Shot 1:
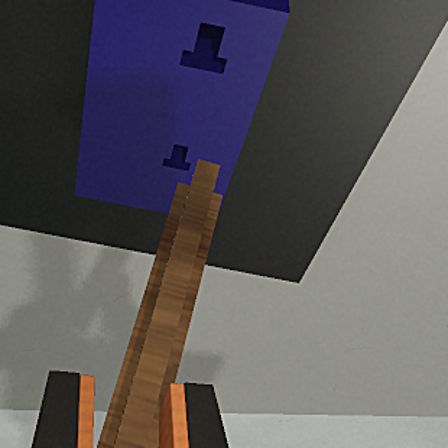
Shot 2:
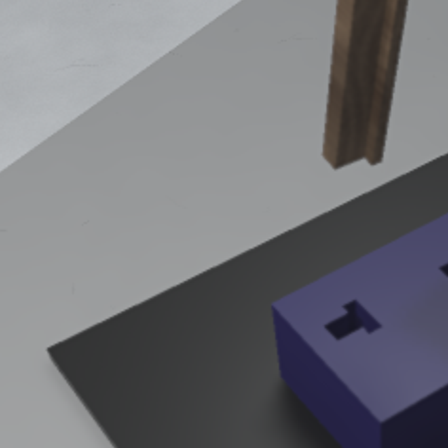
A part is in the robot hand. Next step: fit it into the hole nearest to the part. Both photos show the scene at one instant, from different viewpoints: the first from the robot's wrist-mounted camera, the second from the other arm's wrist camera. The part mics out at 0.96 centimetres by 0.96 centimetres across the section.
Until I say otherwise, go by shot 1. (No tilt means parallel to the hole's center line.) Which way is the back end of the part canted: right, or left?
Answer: It's canted left.
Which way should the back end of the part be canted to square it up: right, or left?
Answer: It should be canted right.
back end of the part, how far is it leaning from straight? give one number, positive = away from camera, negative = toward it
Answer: +3°
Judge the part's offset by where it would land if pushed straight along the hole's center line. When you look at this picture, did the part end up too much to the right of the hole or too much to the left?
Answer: right
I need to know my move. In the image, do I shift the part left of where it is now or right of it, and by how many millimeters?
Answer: Left of it, 1.9 mm
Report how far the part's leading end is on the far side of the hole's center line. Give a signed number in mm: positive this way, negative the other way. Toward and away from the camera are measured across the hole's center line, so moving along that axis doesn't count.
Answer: +3.0
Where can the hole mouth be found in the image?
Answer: [207, 47]
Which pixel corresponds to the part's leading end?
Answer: [203, 178]
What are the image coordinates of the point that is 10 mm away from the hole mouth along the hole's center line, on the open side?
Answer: [204, 71]
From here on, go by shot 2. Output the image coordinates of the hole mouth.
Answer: [349, 323]
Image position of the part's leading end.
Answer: [348, 156]
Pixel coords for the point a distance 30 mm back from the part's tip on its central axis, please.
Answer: [365, 19]
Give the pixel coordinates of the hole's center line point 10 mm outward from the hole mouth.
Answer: [348, 291]
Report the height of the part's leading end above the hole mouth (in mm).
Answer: 43.6 mm
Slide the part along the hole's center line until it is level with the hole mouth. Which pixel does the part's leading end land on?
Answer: [353, 312]
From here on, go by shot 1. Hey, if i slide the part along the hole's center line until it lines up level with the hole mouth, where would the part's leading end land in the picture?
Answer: [213, 60]
